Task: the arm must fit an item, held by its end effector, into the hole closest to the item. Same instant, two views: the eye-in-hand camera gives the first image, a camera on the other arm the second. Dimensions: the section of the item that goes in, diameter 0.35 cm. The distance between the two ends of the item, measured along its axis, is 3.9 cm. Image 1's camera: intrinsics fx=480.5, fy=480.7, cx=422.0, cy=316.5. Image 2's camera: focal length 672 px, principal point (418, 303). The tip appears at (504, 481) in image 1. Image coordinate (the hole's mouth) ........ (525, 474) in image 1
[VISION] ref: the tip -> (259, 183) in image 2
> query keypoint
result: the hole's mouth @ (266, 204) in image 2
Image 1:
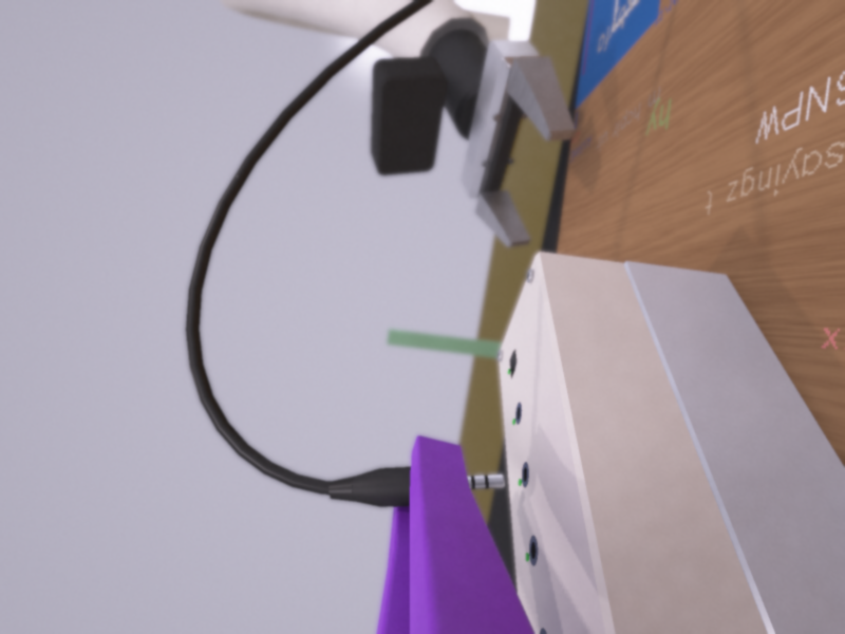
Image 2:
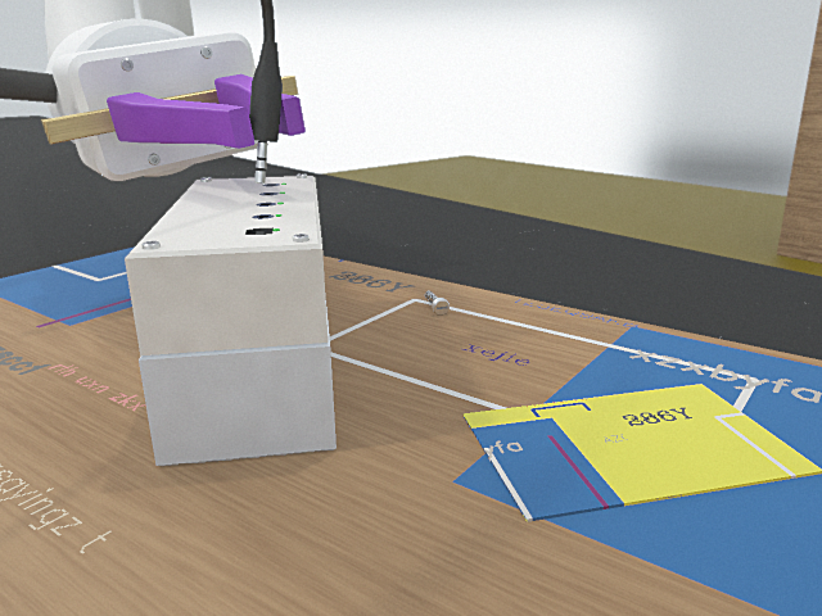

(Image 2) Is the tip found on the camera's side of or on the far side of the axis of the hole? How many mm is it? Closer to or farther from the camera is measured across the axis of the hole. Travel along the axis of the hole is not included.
3.5 mm to the far side
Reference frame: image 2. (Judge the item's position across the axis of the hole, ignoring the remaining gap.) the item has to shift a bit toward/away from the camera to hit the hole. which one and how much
toward, 3.5 mm
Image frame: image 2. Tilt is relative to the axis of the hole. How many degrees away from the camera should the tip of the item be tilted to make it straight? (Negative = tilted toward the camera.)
5°
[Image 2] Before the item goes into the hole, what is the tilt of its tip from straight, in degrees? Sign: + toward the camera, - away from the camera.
+5°
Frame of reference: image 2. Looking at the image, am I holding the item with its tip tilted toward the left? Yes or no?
Yes
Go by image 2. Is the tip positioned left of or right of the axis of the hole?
left
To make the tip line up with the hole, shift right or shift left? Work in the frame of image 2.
right
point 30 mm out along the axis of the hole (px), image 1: (415, 462)
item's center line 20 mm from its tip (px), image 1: (427, 484)
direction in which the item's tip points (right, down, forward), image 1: [1.00, -0.05, 0.01]
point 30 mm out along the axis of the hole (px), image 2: (258, 111)
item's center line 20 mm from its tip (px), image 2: (264, 122)
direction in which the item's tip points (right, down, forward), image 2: [-0.13, 0.97, 0.23]
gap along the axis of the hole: 6.6 mm
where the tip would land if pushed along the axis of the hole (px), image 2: (261, 202)
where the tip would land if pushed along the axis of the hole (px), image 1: (528, 483)
